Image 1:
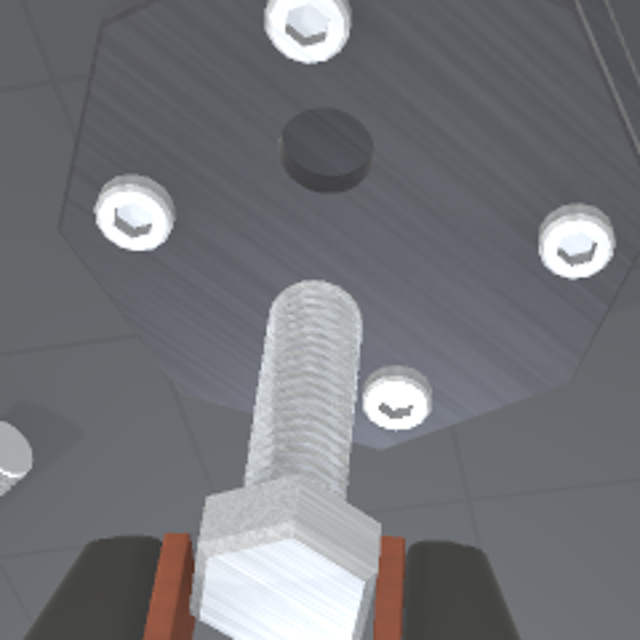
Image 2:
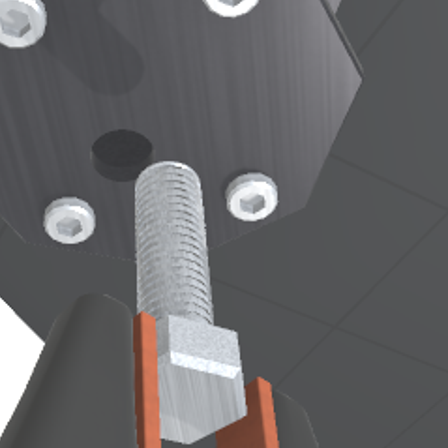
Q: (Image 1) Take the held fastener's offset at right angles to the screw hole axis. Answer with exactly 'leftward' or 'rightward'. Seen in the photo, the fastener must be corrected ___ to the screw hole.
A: leftward

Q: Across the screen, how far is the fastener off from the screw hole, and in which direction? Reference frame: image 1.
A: 1.0 mm to the right

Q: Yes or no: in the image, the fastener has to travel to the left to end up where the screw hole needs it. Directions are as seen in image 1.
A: Yes

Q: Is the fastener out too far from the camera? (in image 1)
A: Yes
